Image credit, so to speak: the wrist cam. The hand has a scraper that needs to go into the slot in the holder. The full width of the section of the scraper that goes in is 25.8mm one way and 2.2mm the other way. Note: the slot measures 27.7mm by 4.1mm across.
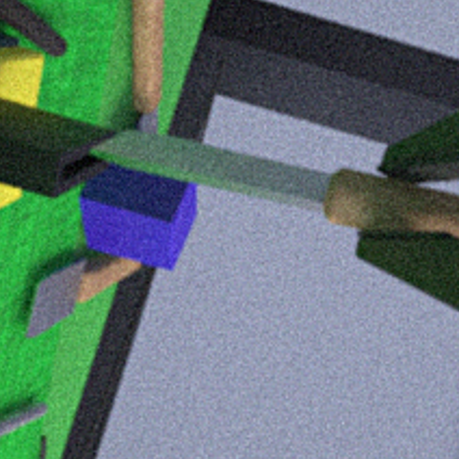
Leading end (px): [110, 141]
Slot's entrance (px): [87, 162]
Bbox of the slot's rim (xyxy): [61, 144, 109, 183]
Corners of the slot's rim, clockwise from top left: [64, 165], [109, 144], [106, 159], [61, 183]
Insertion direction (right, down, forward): [-0.96, -0.28, -0.04]
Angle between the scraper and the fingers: 59 degrees
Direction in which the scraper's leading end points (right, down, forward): [-0.97, -0.23, -0.03]
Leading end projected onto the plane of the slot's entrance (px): [77, 131]
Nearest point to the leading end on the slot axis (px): [117, 171]
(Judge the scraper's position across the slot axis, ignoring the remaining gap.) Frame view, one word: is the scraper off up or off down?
up
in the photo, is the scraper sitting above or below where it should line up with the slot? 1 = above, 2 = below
1
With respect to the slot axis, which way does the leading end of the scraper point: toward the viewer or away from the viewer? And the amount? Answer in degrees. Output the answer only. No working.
1 degree away
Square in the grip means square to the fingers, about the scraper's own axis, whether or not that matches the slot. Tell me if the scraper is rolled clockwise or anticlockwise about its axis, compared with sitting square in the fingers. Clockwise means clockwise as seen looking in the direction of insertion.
Anticlockwise
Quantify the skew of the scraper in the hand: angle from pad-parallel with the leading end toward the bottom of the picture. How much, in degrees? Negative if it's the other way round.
+3
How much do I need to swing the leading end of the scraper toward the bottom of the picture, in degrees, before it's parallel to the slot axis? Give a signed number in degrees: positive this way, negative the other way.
-3
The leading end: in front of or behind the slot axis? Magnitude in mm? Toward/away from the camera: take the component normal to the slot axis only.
12.0 mm in front
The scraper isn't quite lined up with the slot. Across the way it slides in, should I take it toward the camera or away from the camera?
away
